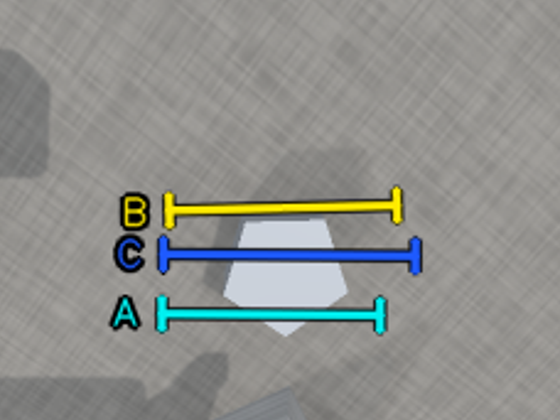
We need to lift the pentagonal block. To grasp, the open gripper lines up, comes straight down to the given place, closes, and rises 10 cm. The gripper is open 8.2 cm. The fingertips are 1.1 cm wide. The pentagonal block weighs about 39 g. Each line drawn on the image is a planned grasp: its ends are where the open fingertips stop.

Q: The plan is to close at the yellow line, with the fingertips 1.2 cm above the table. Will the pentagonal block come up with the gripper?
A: Yes
